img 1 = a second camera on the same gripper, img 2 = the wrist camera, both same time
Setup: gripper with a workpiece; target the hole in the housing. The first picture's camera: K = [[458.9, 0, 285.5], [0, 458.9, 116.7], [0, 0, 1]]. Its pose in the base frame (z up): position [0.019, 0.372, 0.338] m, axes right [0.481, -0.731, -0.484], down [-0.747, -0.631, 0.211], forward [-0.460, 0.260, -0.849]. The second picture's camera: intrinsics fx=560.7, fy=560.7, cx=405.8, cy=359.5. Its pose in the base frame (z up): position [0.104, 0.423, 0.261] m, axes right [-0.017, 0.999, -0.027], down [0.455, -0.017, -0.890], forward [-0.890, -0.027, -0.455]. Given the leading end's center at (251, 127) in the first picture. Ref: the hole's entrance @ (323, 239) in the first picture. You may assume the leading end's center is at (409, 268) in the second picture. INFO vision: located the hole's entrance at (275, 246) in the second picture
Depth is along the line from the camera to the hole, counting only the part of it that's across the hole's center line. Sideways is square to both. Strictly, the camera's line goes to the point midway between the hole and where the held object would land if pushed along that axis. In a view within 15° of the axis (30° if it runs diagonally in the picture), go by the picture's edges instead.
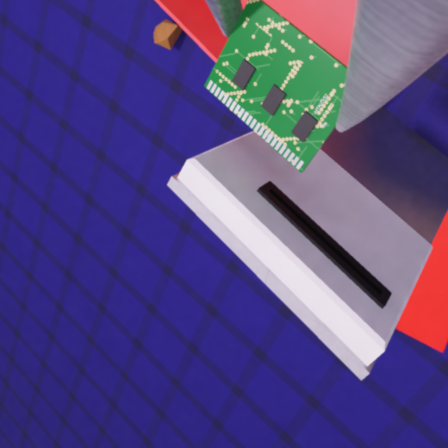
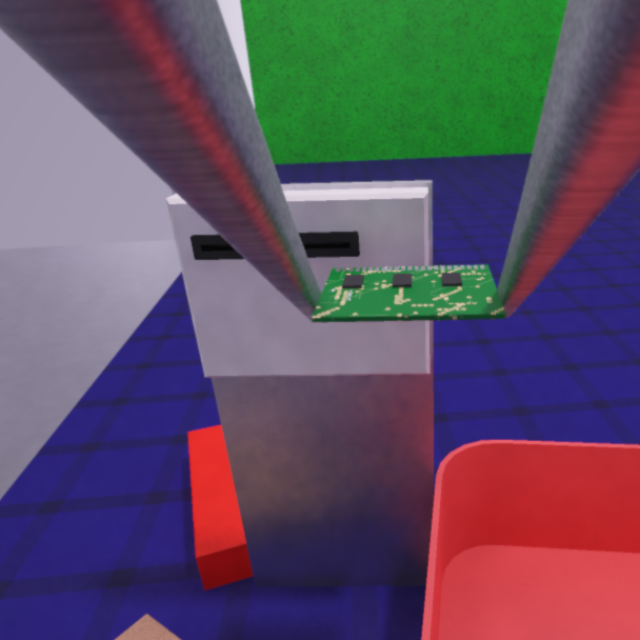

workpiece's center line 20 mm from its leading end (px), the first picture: (278, 83)
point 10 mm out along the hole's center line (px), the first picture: (339, 219)
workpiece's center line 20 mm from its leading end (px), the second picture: (409, 291)
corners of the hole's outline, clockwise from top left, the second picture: (200, 244), (349, 241), (350, 248), (201, 251)
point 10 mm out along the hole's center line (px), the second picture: (267, 255)
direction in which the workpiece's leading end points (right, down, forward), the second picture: [0.02, -0.46, 0.89]
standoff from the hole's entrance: 10.6 mm
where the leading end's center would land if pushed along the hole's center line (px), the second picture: (410, 258)
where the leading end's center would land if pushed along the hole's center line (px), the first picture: (238, 149)

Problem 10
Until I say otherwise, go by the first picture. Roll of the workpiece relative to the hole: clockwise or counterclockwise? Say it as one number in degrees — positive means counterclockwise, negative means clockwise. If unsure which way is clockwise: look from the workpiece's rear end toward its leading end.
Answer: 0

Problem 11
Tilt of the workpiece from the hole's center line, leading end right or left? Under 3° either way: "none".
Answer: none

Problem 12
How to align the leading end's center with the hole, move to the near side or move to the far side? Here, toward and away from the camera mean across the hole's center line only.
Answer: near side

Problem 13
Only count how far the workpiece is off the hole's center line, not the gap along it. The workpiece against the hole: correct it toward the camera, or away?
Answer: toward the camera
